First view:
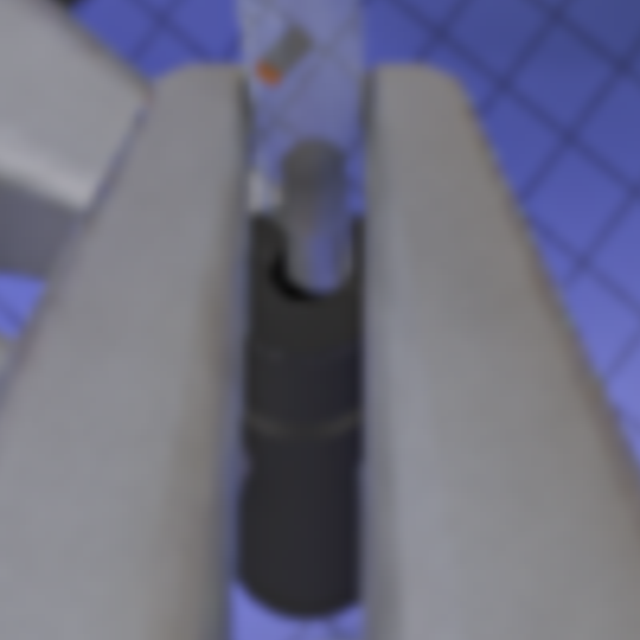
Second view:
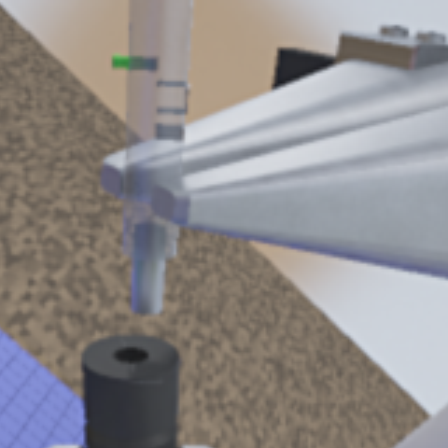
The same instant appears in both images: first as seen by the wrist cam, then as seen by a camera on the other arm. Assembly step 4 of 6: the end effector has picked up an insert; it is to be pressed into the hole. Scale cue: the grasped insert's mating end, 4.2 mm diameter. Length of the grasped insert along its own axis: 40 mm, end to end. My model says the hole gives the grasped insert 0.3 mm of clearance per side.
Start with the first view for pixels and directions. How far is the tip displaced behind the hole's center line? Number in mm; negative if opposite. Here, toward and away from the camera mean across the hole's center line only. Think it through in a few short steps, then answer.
The first view: tip at [321, 266], hole at [303, 273]
The second view: tip at [146, 308], hole at [130, 355]
Let g be the gap along the axis, d the offset away from the first view's camera, and s the offset to the right in the first view
s ≈ 1.2 mm
In the first view it looks 0.4 mm out along the axis: 0.6 g + 0.8 d - 0.01 s = 0.4
In the second view it looks 6.1 mm out along the axis: 0.89 g - 0.26 d + 0.37 s = 6.1
Solving: g = 5.3 mm, d = -3.5 mm
Answer: -3.5
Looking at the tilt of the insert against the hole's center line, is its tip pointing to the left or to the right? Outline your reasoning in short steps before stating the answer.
Tip at [321, 266]
20 mm back along its center line: [305, 68]
If it were straight, that would be at [318, 62]
The difference has a component of 13.8 px to the left
At about 16.92 px/mm, that's 13.8 / 16.92 = 0.8 mm
Its rear end leans asin(0.8 / 20) = 2° that way, so its tip points to the right
Answer: Right
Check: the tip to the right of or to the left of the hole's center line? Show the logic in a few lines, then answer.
Tip at [321, 266], hole at [303, 273]
Gap along the axis ≈ 5.3 mm
Pushed straight in, it lands at [321, 313]
Its miss has a component of 17.9 px to the right
Scale that way ≈ 14.56 px/mm
Offset = 17.9 / 14.56 = 1.2 mm
Answer: Right
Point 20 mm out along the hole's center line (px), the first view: [298, 80]
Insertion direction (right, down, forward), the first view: [-0.04, 0.70, 0.71]
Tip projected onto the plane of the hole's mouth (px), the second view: [146, 345]
